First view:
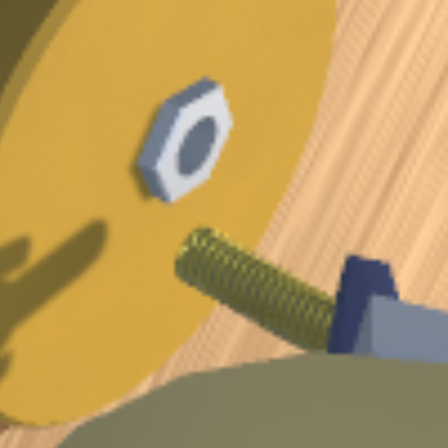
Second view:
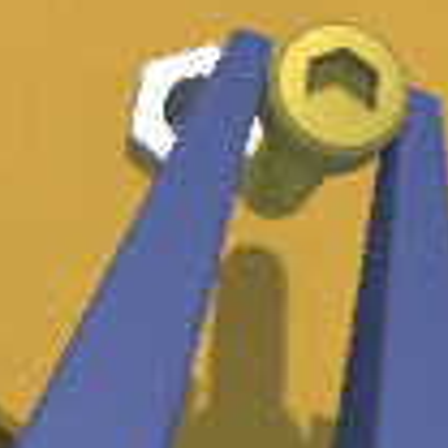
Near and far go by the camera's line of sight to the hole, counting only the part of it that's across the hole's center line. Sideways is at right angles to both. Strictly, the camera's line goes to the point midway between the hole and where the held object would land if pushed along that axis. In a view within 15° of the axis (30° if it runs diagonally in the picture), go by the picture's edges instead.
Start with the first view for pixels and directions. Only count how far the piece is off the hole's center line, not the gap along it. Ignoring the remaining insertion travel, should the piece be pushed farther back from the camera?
Yes.
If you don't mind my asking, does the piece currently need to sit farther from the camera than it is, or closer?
farther
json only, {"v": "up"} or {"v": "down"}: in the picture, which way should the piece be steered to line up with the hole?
{"v": "up"}
